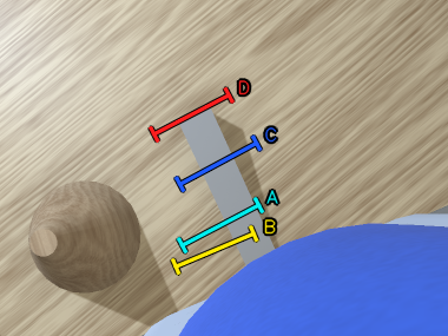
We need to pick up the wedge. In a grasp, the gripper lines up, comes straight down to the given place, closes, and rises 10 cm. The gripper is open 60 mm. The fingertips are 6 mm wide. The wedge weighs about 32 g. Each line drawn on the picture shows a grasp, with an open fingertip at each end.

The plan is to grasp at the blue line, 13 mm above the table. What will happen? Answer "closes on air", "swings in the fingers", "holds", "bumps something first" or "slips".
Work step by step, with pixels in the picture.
Open fingertips: [179, 184] and [256, 143]
Way in: clear.
The fingers overlap it by 4 mm from their tips.
Width at the pads: 23 mm
Once gripped, the pads press on it head-on.
Weight: about 32 g
Center of mass: [221, 172], 6 mm horizontally from the middle of where it's gripped
The pads can hold that.
Answer: holds
